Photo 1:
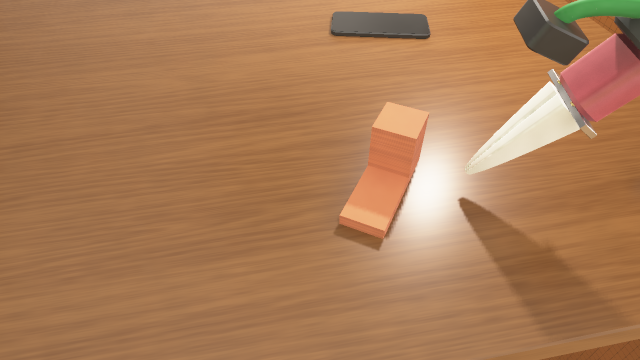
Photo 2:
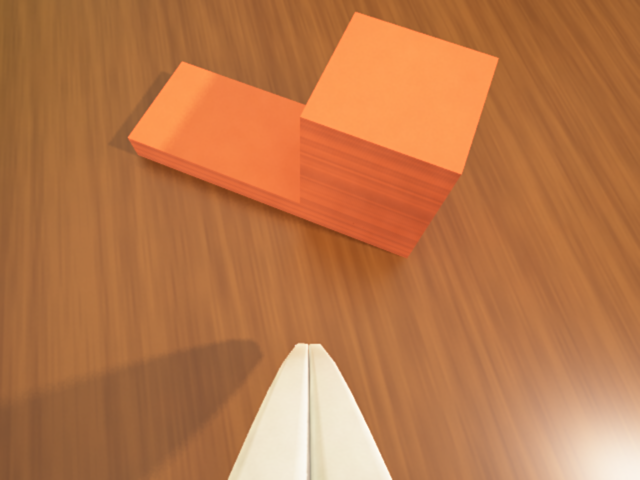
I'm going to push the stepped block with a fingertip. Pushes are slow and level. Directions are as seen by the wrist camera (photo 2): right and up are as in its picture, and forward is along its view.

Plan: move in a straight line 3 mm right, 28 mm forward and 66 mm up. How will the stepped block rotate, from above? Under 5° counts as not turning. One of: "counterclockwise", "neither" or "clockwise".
clockwise

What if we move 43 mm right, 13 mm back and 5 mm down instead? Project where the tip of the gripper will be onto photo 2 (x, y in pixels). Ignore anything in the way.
[450, 379]
